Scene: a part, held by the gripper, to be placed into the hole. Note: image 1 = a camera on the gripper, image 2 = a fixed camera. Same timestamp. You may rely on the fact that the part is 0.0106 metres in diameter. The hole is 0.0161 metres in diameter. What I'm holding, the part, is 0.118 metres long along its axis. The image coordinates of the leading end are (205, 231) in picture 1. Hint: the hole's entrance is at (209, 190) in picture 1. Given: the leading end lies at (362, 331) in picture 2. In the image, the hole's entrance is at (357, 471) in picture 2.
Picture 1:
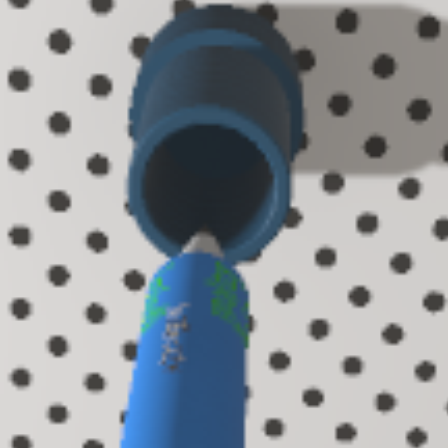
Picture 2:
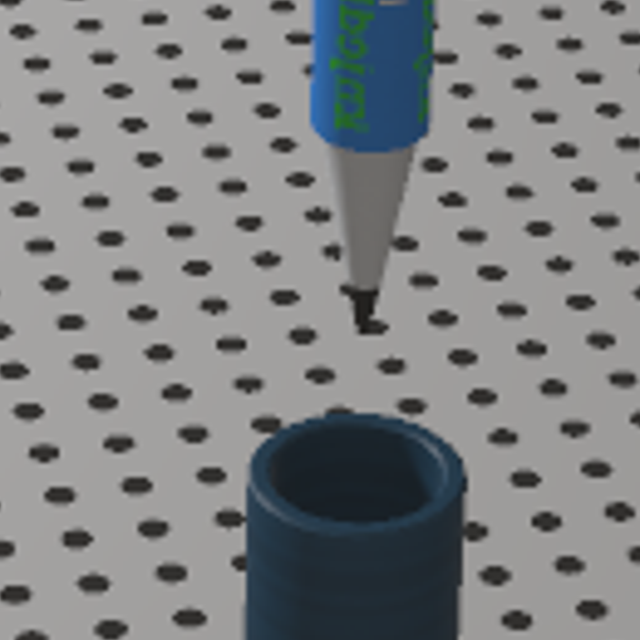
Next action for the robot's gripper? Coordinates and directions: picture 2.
It's lined up and straight, so push it straight in.
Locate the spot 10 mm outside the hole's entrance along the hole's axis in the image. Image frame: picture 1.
(206, 216)
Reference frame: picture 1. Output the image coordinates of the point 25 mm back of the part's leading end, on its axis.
(197, 310)
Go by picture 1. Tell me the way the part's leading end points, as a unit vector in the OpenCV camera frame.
[-0.01, -0.52, 0.85]
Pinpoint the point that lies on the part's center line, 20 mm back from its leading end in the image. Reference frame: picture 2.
(369, 144)
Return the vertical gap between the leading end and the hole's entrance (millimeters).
15.5 mm
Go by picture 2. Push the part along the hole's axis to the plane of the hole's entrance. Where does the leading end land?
(357, 471)
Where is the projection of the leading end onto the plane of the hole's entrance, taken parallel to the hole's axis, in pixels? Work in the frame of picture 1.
(209, 190)
